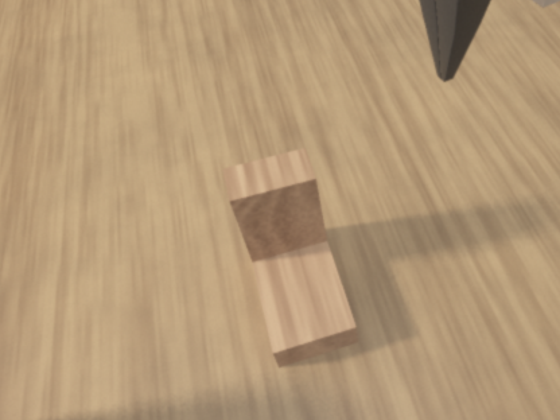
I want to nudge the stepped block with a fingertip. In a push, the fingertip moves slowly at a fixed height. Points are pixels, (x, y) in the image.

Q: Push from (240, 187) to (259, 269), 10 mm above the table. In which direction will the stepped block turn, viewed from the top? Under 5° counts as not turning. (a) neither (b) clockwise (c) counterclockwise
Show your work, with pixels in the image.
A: In the image, it goes mostly down.
The center of mass is at (289, 249). Projected to the push's height, it's at (293, 265).
The push's line passes left of the center of mass.
Pushing down, left of the center of mass, turns it counterclockwise.
Answer: c
